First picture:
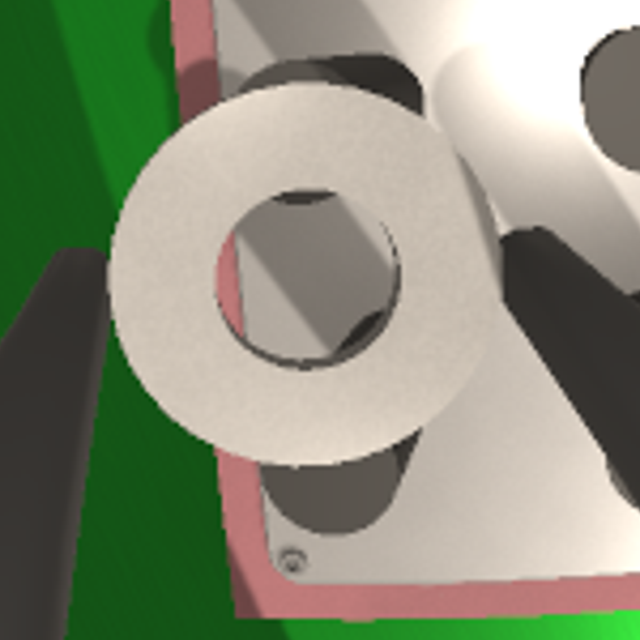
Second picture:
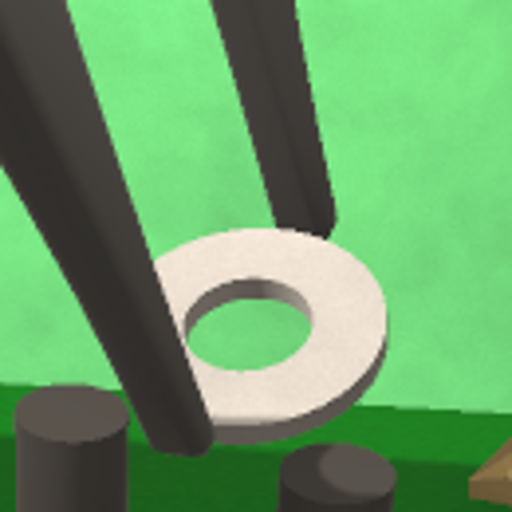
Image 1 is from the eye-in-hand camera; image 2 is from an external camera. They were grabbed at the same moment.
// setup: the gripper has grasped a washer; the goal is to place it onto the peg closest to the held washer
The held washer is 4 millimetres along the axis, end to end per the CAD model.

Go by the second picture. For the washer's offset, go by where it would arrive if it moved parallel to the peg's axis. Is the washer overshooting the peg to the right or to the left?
left
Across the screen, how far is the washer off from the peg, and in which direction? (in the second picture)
15 mm to the left
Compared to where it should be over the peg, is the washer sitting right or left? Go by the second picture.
left
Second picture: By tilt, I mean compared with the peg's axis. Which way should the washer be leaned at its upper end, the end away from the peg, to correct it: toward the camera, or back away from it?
Back away from it
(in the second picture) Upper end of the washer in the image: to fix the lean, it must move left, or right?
right
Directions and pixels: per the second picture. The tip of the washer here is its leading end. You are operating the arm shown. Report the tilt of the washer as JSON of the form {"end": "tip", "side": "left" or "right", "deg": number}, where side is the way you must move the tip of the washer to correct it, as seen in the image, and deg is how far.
{"end": "tip", "side": "left", "deg": 7}
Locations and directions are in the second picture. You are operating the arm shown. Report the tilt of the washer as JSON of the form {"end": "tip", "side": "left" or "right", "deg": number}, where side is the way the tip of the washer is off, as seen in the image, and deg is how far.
{"end": "tip", "side": "right", "deg": 7}
